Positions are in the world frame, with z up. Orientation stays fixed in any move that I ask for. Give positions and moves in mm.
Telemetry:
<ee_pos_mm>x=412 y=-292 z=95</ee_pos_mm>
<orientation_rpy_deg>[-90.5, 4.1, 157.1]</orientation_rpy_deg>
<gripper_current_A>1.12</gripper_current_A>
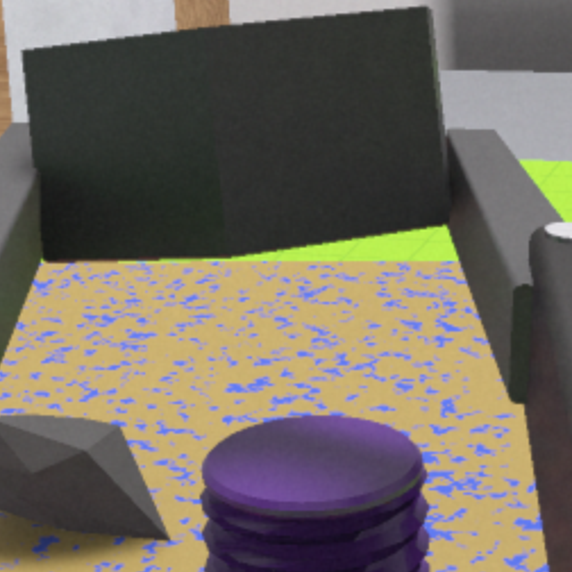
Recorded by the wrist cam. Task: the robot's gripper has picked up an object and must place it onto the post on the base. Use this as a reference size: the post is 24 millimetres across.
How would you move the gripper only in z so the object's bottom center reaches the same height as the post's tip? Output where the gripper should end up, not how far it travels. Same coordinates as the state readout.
x=412 y=-292 z=70
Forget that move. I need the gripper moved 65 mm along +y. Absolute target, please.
x=412 y=-227 z=95
